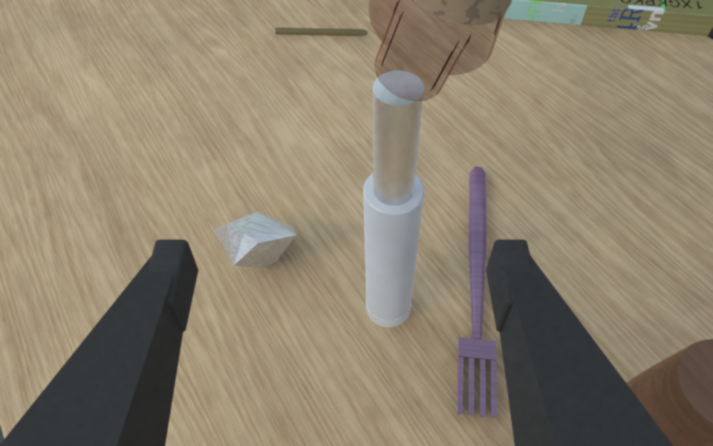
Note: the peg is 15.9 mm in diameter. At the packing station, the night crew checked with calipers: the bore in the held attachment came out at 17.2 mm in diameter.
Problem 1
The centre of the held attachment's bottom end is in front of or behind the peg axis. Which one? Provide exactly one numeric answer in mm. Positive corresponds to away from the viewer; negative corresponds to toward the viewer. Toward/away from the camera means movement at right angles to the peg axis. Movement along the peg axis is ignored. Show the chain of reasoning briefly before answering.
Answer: Bottom at [409, 71], peg at [398, 87]
Gap along the axis ≈ 9.4 mm
Pushed straight on, it lands at [408, 95]
Its miss has a component of 7.8 px toward the viewer
Scale that way ≈ 2.24 px/mm
Offset = 7.8 / 2.24 = 3.5 mm
Answer: -3.5
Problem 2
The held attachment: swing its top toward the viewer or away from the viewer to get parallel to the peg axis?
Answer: Away
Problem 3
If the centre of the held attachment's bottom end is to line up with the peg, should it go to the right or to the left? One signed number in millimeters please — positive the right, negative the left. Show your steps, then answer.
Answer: Bottom at [409, 71], peg at [398, 87]
Gap along the axis ≈ 9.4 mm
Pushed straight on, it lands at [408, 95]
Its miss has a component of 10.2 px to the right
Scale that way ≈ 3.25 px/mm
Offset = 10.2 / 3.25 = 3.1 mm
Answer: -3.1
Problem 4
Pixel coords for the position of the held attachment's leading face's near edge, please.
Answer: [406, 100]
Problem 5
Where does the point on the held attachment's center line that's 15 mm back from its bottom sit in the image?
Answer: [426, 35]
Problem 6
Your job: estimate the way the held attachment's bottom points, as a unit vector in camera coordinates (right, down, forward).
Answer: [-0.22, 0.42, 0.88]
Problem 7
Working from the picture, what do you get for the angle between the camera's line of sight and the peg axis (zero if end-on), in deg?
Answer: 48
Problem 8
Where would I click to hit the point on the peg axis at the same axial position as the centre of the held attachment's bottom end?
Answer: [399, 63]
